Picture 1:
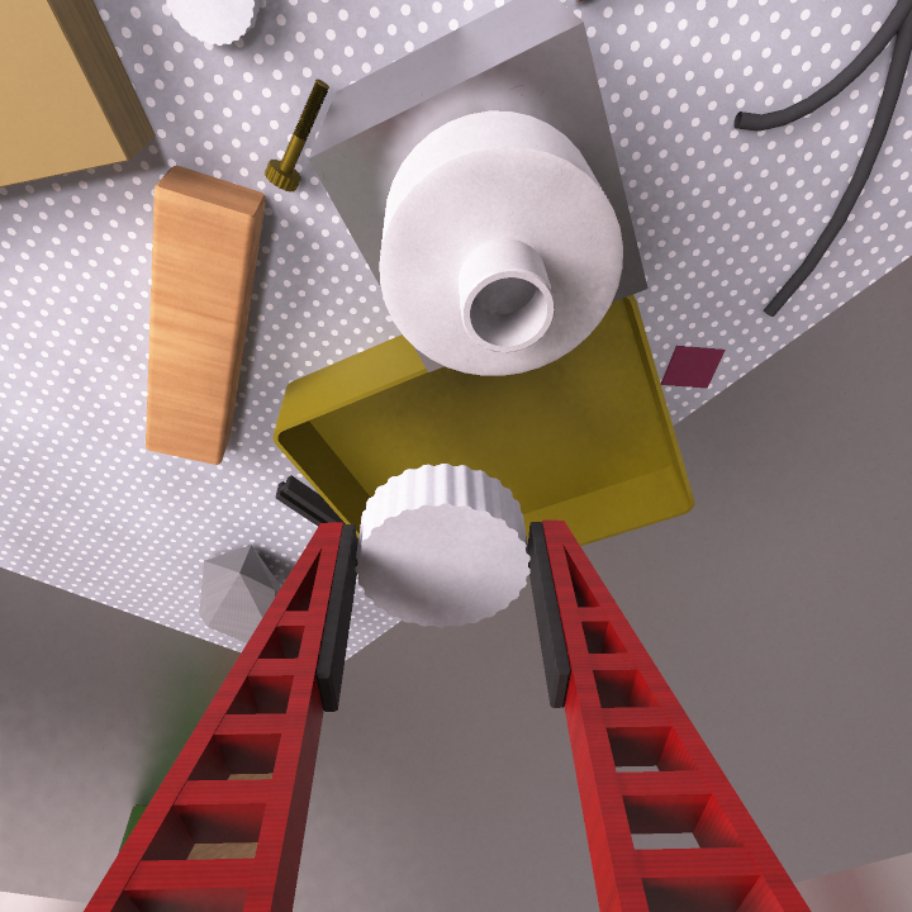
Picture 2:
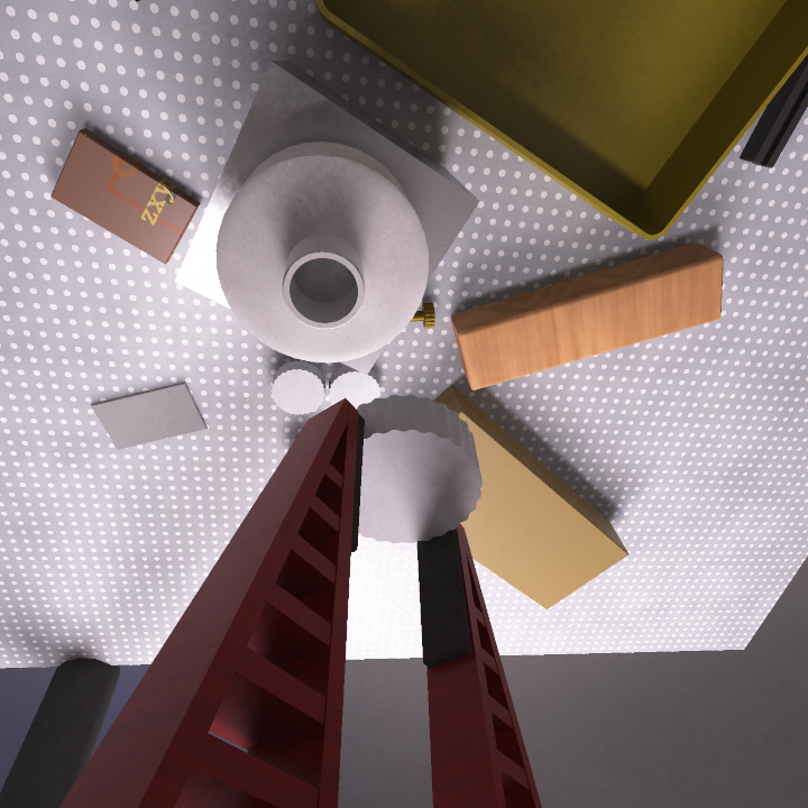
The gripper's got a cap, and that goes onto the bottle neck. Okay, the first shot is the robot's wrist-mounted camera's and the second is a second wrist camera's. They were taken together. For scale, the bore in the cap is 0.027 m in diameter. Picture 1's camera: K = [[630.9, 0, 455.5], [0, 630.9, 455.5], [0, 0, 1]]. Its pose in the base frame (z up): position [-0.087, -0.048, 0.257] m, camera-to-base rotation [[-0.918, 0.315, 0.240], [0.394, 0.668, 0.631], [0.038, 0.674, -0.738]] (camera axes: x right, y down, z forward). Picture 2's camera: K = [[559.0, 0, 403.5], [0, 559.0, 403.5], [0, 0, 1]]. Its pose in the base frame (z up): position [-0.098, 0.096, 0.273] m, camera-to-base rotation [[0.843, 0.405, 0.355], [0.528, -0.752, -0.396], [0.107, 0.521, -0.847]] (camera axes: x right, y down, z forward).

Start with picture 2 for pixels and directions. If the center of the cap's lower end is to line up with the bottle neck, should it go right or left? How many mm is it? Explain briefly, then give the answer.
Leading end at [402, 454], bottle neck at [324, 291]
Gap along the axis ≈ 70.5 mm
Pushed straight on, it lands at [379, 325]
Its miss has a component of 52.9 px right
Scale that way ≈ 3.15 px/mm
Offset = 52.9 / 3.15 = 16.8 mm
=> Left, 16.8 mm

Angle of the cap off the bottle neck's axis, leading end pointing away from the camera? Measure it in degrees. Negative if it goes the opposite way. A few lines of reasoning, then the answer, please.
If it were straight, the cap would be seen about 37° from end-on
It's seen about 41° from end-on
Its tail end leans 41 - 37 = 4° away from the camera, so its leading end points toward the camera
=> -4

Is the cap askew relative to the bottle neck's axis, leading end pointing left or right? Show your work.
Leading end at [402, 454]
10 mm back along its center line: [403, 486]
If it were straight, that would be at [407, 483]
The difference has a component of 4.2 px left
At about 4.88 px/mm, that's 4.2 / 4.88 = 0.9 mm
Its tail end leans asin(0.9 / 10) = 5° that way, so its leading end points right
=> Right

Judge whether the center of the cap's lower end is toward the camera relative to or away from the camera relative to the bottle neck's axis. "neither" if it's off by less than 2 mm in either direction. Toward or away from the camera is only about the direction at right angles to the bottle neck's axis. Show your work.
Picture 2: leading end at [402, 454], bottle neck at [324, 291]
Picture 1: leading end at [442, 528], bottle neck at [508, 313]
Let g be the gap along the axis, d the offset away from picture 2's camera, and s the offset to the right in picture 2
s ≈ 16.8 mm
In picture 2 it looks 33.8 mm out along the axis: 0.34 g + 0.93 d - 0.13 s = 33.8
In picture 1 it looks 38.0 mm out along the axis: 0.51 g - 0.62 d + 0.6 s = 38.0
Solving: g = 70.5 mm, d = 12.9 mm
=> Away
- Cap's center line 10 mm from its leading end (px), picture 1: [443, 565]
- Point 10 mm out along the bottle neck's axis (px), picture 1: [512, 332]
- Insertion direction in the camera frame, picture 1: [-0.04, -0.67, 0.74]
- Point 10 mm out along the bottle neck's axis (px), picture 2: [323, 303]
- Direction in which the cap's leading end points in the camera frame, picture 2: [-0.02, -0.59, 0.81]
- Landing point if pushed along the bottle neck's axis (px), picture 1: [437, 337]
